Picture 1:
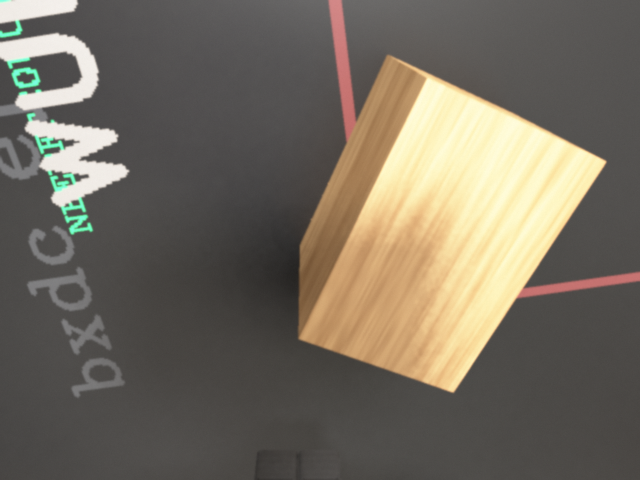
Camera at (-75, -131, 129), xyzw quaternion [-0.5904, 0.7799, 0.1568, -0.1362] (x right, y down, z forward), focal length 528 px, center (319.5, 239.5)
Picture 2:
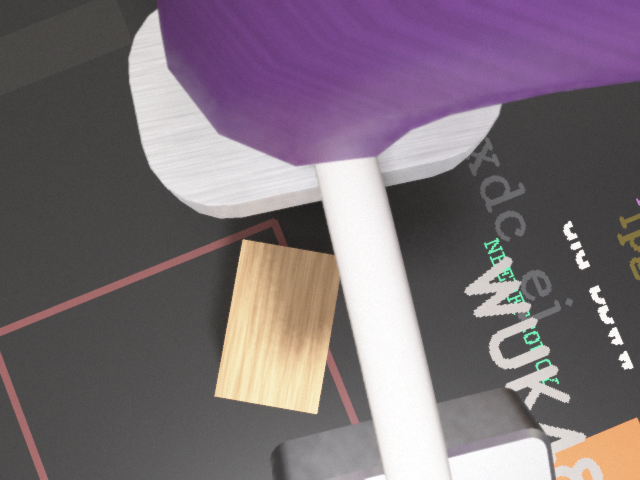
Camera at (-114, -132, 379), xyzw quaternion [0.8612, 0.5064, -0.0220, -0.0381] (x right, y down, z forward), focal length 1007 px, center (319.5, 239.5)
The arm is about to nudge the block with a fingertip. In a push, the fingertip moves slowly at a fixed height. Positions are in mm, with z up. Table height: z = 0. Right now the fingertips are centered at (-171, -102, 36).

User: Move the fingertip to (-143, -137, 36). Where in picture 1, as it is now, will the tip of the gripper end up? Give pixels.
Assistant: (421, 338)

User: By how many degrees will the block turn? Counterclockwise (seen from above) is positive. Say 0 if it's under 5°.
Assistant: 17
